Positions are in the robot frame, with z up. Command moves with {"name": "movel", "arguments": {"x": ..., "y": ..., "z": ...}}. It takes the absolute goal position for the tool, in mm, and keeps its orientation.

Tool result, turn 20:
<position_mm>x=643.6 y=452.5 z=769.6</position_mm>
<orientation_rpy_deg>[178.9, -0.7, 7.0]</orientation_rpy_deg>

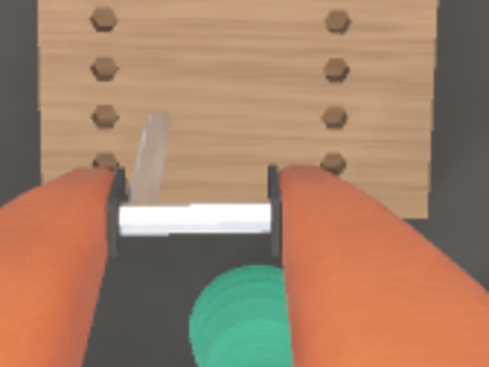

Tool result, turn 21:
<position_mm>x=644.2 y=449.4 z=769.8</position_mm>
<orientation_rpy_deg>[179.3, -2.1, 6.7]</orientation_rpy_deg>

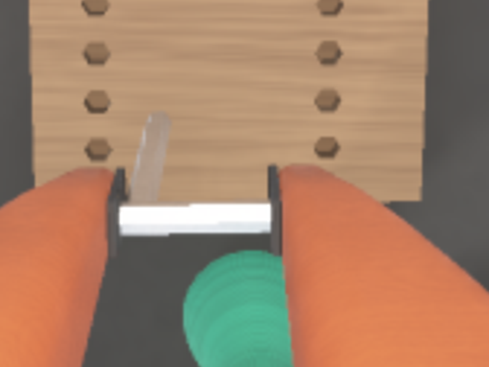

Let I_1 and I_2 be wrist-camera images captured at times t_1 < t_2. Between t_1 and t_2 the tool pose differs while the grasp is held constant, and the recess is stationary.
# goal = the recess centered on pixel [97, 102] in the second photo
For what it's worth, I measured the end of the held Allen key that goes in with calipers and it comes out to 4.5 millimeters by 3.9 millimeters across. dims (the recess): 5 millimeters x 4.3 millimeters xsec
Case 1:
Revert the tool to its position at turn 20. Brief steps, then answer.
Now at x=644.2 y=449.4 z=769.8
Move by x=-0.6 y=3.1 z=-0.2
x: 644.2 - 0.6 = 643.6
y: 449.4 + 3.1 = 452.5
z: 769.8 - 0.2 = 769.6
Answer: {"name": "movel", "arguments": {"x": 643.6, "y": 452.5, "z": 769.6}}
